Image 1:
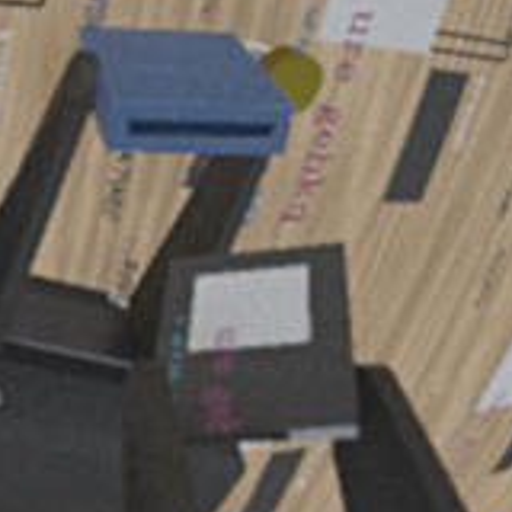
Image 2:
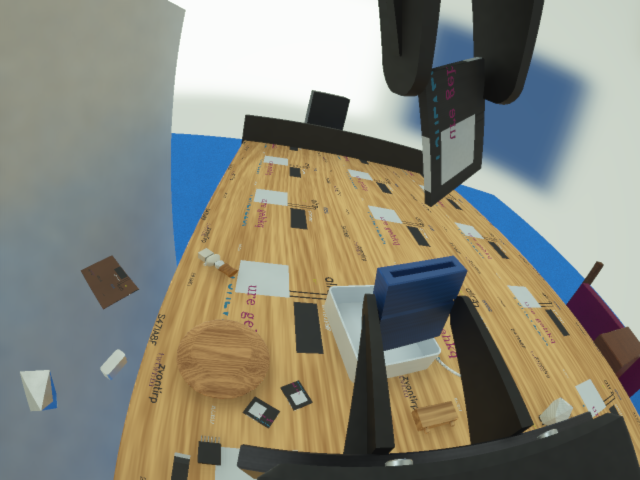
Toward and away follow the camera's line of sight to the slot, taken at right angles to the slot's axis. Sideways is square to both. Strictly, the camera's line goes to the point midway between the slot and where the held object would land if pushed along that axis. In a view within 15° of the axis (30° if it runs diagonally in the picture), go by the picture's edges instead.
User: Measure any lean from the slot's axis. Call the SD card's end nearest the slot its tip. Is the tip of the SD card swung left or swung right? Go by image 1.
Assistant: It's swung right.
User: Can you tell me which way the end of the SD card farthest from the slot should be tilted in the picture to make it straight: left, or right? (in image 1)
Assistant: Right
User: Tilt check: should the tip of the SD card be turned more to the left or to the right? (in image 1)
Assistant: left
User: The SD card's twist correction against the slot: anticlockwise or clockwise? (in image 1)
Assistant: The twist correction is clockwise.
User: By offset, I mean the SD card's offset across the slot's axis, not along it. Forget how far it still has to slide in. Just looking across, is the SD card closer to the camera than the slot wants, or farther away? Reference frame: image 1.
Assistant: farther away
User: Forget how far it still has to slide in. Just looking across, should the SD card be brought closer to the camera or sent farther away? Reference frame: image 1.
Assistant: closer
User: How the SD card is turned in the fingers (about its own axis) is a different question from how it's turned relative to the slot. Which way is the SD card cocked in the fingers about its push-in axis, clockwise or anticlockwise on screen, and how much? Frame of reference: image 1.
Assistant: anticlockwise, 20°
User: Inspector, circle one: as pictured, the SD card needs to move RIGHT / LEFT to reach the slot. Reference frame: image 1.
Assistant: Right
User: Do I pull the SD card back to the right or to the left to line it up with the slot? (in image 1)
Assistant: right
